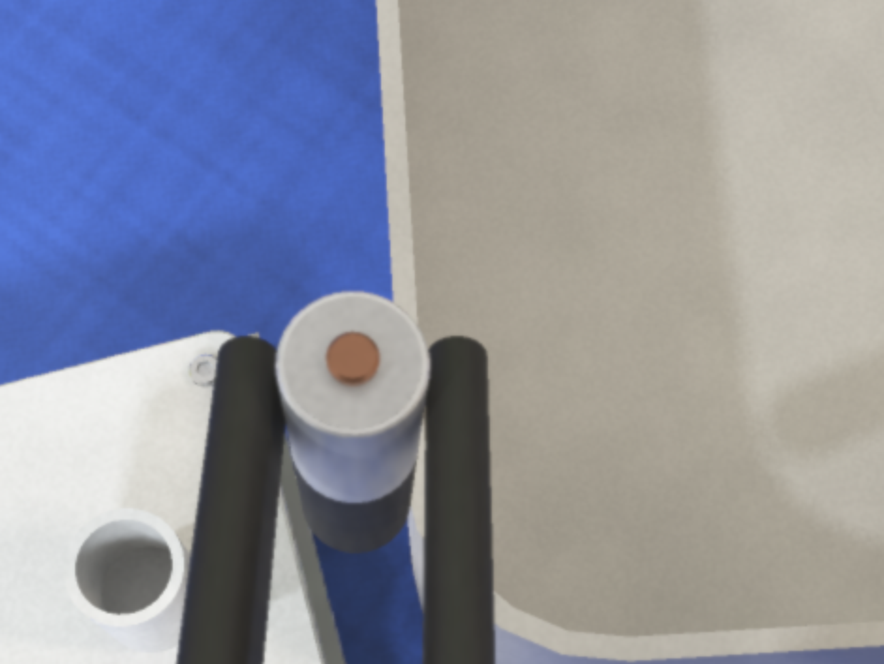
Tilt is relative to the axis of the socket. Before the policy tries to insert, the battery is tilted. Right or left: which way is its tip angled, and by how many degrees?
Left, 3 degrees
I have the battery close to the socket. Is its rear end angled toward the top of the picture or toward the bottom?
Bottom
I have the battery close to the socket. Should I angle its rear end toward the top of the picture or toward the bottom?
Top
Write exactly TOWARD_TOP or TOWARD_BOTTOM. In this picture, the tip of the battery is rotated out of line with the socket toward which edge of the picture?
TOWARD_TOP
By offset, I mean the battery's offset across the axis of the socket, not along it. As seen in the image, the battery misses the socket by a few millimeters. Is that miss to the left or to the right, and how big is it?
To the right, 27.6 mm
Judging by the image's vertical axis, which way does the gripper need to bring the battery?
Down
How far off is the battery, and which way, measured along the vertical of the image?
1.0 mm toward the top
